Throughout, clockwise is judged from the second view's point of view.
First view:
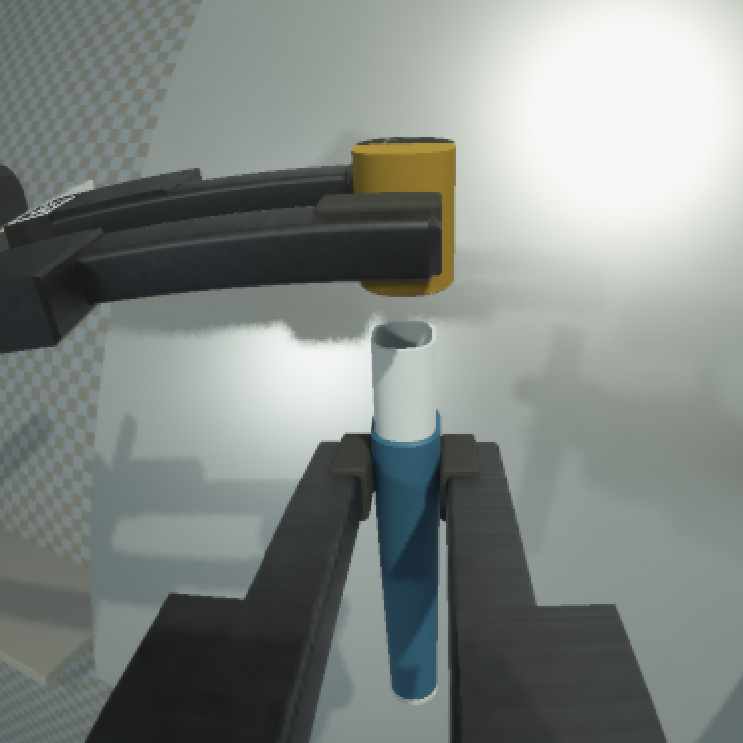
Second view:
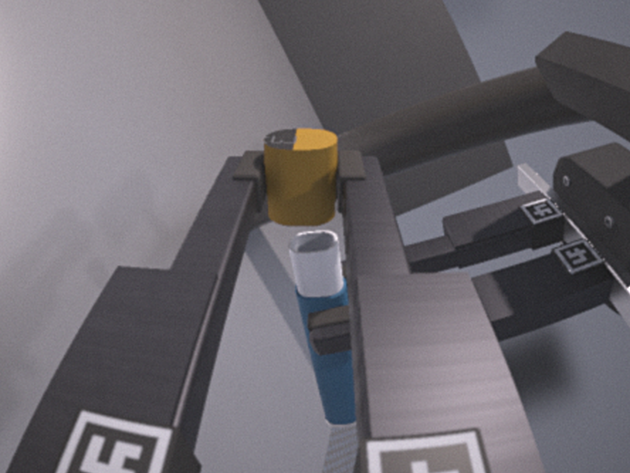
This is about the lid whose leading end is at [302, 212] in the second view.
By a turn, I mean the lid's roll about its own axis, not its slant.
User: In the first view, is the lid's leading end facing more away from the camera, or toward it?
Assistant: away
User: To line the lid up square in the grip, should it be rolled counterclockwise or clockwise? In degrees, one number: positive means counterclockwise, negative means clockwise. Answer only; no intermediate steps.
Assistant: 0.0
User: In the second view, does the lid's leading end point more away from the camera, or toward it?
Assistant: away
